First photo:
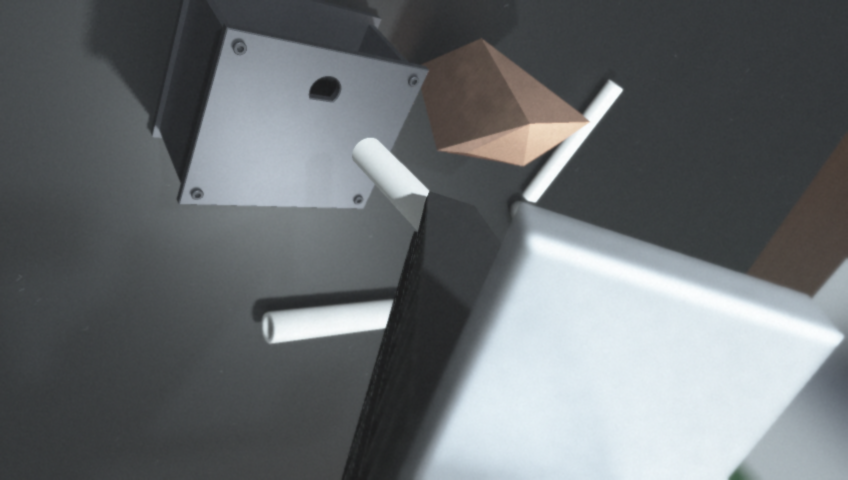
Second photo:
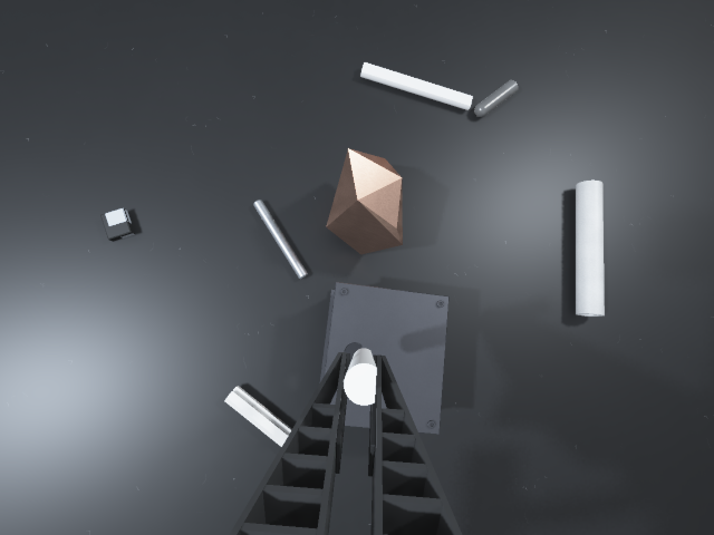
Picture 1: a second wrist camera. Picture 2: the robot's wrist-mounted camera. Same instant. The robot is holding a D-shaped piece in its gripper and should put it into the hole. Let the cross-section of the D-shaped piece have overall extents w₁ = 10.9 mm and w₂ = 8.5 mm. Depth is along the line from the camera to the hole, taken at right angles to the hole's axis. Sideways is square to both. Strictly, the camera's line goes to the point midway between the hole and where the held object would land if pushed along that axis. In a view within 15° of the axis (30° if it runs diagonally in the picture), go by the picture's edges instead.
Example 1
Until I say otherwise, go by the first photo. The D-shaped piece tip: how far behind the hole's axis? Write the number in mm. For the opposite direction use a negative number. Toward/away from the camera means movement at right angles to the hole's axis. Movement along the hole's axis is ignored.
-0.7

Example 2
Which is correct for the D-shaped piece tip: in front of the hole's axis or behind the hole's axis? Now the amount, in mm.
0.7 mm in front

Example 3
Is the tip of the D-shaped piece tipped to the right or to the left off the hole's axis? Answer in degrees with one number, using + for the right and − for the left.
-5.4

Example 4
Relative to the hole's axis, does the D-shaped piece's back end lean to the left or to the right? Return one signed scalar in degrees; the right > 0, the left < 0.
5.4

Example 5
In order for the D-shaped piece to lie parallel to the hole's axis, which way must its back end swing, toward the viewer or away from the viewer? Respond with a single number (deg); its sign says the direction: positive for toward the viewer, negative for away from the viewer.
-6.0

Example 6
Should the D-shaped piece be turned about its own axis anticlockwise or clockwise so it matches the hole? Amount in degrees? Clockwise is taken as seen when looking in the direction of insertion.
2.5° clockwise

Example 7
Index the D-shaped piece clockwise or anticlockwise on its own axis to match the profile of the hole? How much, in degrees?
2.5° clockwise
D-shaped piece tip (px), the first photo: (367, 152)
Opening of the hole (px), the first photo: (325, 91)
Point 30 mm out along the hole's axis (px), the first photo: (359, 138)
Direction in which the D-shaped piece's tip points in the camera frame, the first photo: [-0.51, -0.55, 0.66]
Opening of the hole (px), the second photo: (354, 353)
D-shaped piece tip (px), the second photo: (363, 359)
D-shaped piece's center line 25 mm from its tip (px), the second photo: (363, 363)
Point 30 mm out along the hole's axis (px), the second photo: (361, 356)
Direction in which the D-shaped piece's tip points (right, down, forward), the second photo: [0.02, 0.16, 0.99]
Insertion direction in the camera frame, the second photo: [-0.12, 0.16, 0.98]
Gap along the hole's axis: 38.2 mm
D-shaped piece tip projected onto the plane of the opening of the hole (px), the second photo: (354, 355)
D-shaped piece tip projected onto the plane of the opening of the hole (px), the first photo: (322, 91)
